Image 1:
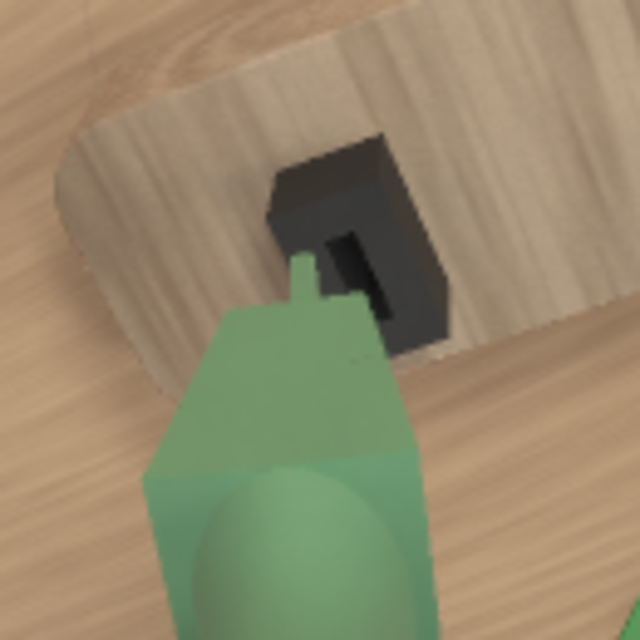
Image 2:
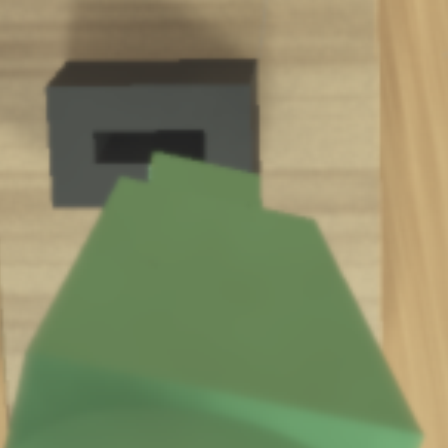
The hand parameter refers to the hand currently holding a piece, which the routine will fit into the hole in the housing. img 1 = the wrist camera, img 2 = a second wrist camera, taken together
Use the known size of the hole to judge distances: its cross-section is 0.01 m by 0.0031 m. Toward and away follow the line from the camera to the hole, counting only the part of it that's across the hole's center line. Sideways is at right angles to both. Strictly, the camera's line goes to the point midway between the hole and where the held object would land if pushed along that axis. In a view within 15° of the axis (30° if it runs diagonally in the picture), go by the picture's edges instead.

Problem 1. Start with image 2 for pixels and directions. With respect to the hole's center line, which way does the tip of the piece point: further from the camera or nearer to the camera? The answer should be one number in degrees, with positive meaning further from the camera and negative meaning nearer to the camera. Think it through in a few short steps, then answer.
Tip at (204, 173)
30 mm back along its center line: (198, 369)
If it were straight, that would be at (156, 319)
The difference has a component of 32.7 px further from the camera
At about 15.19 px/mm, that's 32.7 / 15.19 = 2.2 mm
Its back end leans asin(2.2 / 30) = 4° that way, so its tip points nearer to the camera
So: -4
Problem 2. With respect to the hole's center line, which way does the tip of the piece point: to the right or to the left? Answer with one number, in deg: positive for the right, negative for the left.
-7
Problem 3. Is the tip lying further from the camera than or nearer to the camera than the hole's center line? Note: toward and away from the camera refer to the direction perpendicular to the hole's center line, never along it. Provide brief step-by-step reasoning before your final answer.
Image 2: tip at (204, 173), hole at (149, 147)
Image 1: tip at (309, 299), hole at (360, 280)
Let g be the gap along the axis, d the offset away from image 2's camera, and s the offset to the right in image 2
s ≈ 5.2 mm
In image 2 it looks 0.0 mm out along the axis: 0.31 g + 0.95 d - 0.06 s = 0.0
In image 1 it looks 2.0 mm out along the axis: 0.5 g - 0.06 d - 0.86 s = 2.0
Solving: g = 12.5 mm, d = -3.7 mm
So: Nearer
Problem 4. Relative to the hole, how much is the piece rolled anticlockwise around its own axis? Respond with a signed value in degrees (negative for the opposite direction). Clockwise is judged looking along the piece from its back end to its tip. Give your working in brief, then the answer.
Across its tip, its midline runs from (154, 162) to (255, 184)
Matched to the hole, that would run from (152, 174) to (256, 171)
So it's rolled about 15° clockwise
So: -15
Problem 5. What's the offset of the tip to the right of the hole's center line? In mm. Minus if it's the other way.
5.2
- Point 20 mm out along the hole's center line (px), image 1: (348, 402)
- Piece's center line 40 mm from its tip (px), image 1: (306, 572)
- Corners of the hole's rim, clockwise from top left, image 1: (323, 241), (354, 231), (395, 317), (365, 327)
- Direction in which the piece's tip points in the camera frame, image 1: [0.01, -0.31, 0.95]
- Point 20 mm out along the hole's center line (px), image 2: (114, 220)
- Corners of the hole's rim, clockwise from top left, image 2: (93, 130), (204, 130), (205, 163), (94, 164)
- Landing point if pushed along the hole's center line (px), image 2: (218, 131)
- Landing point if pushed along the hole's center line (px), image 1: (320, 230)
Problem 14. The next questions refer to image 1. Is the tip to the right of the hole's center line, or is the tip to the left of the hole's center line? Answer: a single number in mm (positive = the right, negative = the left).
-4.2
